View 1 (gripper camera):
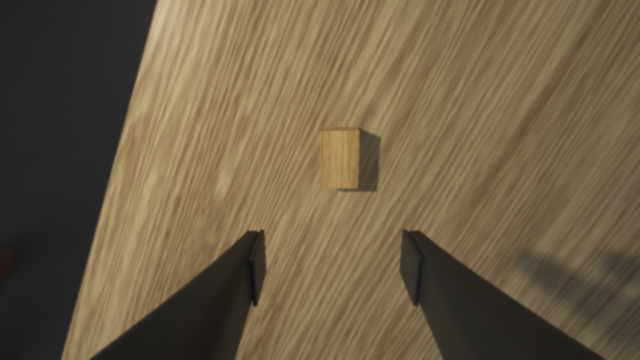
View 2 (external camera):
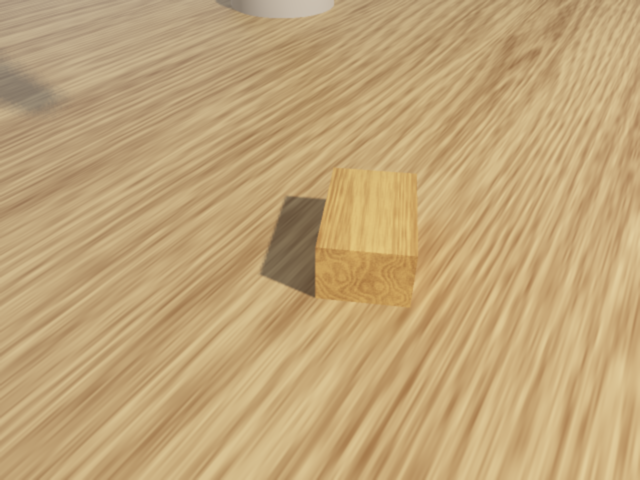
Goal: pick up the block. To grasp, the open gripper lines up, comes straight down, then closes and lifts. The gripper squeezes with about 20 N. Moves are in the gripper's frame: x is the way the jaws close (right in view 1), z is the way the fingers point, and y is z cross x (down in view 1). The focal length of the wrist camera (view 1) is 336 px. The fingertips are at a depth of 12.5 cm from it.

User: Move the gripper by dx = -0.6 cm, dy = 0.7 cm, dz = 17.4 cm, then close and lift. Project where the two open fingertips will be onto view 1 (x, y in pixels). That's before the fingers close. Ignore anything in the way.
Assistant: [289, 157] and [347, 157]

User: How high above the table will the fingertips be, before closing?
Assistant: 1.0 cm

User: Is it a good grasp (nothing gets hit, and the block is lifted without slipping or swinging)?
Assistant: No.
